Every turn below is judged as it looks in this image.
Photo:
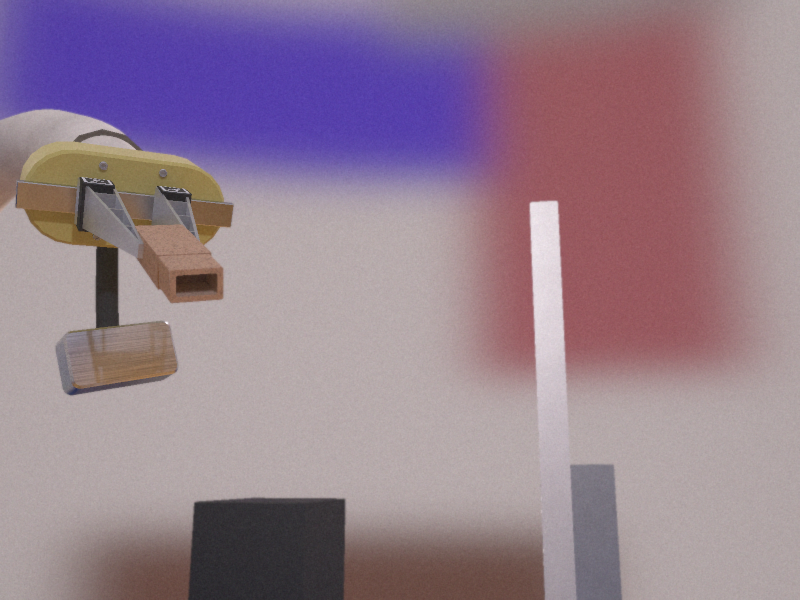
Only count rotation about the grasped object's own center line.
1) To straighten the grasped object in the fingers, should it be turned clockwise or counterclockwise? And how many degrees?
7° clockwise
